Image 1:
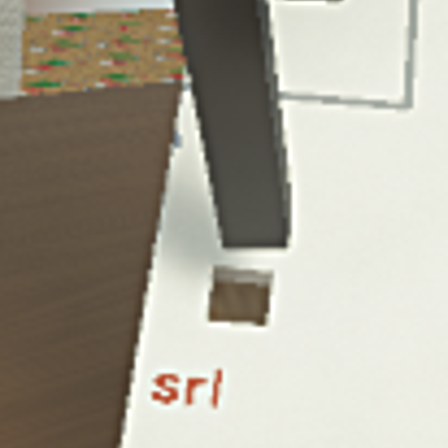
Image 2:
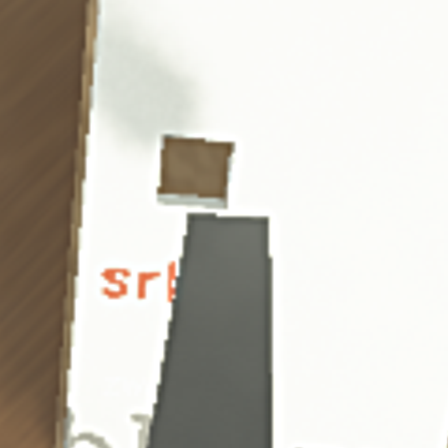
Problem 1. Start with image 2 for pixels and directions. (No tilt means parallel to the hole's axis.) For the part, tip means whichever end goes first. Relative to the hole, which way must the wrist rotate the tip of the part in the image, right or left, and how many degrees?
Left, 4.8 degrees

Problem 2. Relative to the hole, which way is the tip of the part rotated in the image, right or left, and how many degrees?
Right, 4.8 degrees

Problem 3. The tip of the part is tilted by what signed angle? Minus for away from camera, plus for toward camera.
-1.9°

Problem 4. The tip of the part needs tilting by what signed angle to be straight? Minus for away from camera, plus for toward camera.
+1.9°

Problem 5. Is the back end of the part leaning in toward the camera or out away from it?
toward

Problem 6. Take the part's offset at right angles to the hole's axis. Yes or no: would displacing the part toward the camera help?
Yes

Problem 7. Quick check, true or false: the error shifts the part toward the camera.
False

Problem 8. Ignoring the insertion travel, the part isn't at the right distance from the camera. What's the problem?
It's too far from the camera.

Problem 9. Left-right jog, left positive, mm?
2.5 mm

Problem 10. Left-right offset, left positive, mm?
-2.5 mm

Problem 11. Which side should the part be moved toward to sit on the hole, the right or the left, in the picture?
left
